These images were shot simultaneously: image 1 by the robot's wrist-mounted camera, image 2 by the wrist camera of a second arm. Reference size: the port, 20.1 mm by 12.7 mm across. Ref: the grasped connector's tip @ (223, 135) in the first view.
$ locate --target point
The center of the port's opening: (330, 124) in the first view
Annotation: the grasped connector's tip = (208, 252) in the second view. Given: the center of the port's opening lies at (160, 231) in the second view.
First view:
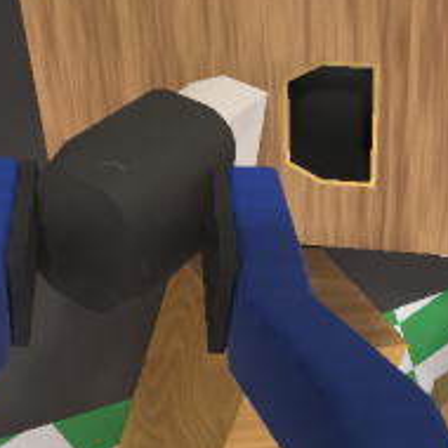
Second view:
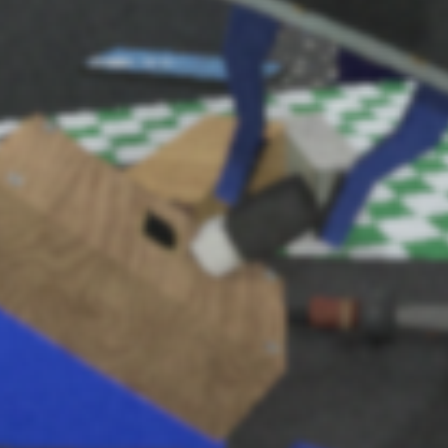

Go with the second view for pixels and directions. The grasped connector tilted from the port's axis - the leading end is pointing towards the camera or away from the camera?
Away

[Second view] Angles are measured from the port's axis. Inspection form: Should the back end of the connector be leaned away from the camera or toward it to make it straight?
The back end should be leaned 2.6° away from the camera.

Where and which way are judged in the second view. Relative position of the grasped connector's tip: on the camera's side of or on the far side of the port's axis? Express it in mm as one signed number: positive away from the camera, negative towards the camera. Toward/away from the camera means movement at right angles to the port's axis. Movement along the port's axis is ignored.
+4.4

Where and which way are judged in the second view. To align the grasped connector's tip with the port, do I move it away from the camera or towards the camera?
Towards

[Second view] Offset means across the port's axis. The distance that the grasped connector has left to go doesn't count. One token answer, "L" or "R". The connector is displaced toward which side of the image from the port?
R

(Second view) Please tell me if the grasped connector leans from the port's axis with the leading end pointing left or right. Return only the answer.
Left

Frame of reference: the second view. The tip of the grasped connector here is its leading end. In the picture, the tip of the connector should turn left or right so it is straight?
right

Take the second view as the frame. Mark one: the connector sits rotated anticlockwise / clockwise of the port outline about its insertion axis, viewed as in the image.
clockwise
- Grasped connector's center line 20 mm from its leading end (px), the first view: (148, 190)
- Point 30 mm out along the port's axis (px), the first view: (308, 249)
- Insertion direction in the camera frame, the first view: [0.28, -0.59, 0.76]
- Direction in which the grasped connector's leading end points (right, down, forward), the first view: [0.60, -0.43, 0.67]
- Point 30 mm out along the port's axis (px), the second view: (218, 155)
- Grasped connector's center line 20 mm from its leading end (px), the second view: (263, 222)
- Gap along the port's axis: 2.7 mm
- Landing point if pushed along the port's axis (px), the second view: (203, 258)
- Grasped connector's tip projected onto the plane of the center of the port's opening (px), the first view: (226, 126)

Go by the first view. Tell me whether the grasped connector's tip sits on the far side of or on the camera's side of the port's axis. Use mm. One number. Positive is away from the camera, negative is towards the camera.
+5.0

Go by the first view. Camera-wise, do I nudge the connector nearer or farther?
nearer
